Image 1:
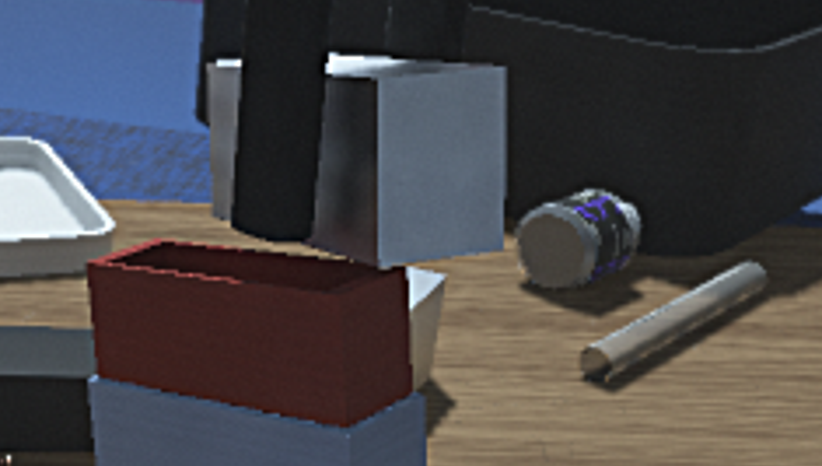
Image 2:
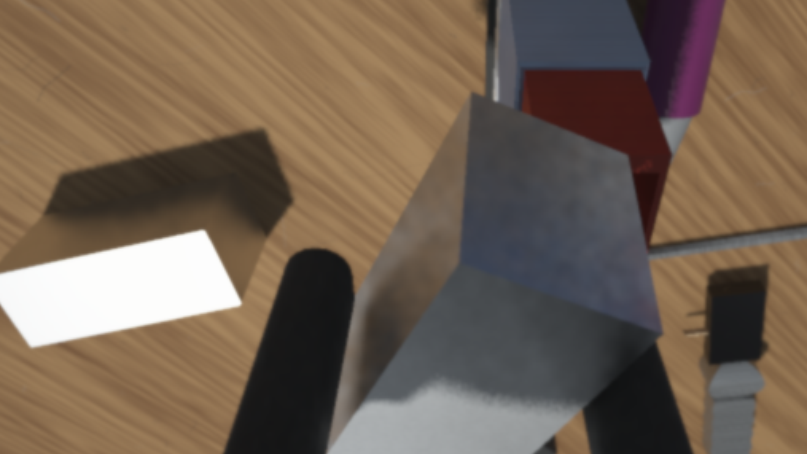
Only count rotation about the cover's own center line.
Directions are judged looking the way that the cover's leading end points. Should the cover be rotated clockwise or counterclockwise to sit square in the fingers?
counterclockwise

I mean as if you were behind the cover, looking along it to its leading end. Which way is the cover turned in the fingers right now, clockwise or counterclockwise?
clockwise

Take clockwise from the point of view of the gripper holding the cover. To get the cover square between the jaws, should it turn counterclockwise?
yes
